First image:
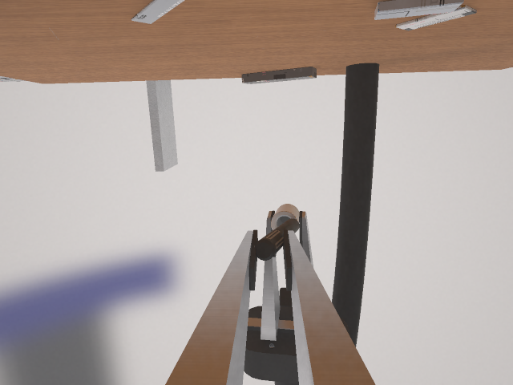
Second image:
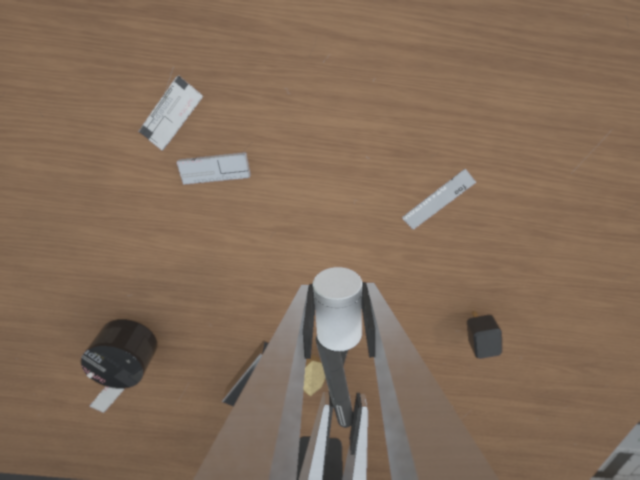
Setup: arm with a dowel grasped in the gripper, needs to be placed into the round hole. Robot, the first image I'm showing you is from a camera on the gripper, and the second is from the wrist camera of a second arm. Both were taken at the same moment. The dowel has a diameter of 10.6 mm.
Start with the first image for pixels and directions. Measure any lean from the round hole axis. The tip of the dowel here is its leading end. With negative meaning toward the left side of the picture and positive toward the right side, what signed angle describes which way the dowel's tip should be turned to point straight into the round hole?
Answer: -6°
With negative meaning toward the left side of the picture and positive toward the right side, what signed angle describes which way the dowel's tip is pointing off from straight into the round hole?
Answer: +6°
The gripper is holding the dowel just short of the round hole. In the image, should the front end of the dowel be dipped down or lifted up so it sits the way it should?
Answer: up
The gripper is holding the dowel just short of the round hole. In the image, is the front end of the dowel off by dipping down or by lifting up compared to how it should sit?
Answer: down
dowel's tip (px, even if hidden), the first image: (292, 225)
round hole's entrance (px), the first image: (284, 224)
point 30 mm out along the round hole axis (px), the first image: (280, 235)
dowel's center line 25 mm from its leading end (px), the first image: (286, 230)
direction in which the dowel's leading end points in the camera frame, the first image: [0.28, -0.04, 0.96]
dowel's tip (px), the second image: (325, 336)
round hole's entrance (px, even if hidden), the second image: (339, 333)
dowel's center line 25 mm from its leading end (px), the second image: (332, 365)
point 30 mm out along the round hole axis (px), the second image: (340, 373)
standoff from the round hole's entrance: 2 mm
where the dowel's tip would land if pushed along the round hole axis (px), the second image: (325, 333)
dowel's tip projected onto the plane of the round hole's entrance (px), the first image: (292, 224)
